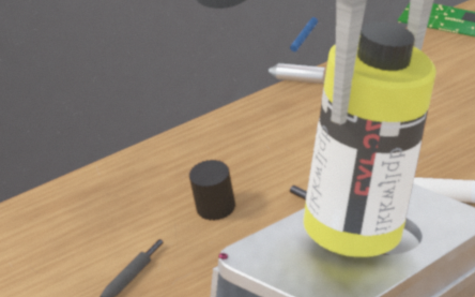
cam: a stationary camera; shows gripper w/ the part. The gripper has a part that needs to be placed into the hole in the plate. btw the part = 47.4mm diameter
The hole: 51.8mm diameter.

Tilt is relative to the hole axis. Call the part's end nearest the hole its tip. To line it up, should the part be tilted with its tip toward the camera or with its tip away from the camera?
Tilt it 7.1° with its tip toward the camera.
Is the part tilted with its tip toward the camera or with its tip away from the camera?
It's tilted 7.1° with its tip away from the camera.
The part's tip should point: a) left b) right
b
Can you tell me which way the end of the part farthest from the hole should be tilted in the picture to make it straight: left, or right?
Left
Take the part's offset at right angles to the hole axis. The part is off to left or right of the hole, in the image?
Left
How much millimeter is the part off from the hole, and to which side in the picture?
8 mm to the left
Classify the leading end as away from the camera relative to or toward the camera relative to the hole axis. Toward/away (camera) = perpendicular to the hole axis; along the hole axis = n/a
toward
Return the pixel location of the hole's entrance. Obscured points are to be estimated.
(370, 229)
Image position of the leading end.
(352, 229)
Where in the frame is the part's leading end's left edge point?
(307, 222)
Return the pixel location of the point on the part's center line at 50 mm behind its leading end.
(368, 139)
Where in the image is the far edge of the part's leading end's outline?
(356, 205)
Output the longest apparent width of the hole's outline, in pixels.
106 px
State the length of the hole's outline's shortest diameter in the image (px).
47 px
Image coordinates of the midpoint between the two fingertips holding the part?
(372, 108)
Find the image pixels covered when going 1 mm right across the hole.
2.1
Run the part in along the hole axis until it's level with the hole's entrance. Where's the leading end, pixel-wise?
(351, 239)
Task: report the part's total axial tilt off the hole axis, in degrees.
7.3 degrees
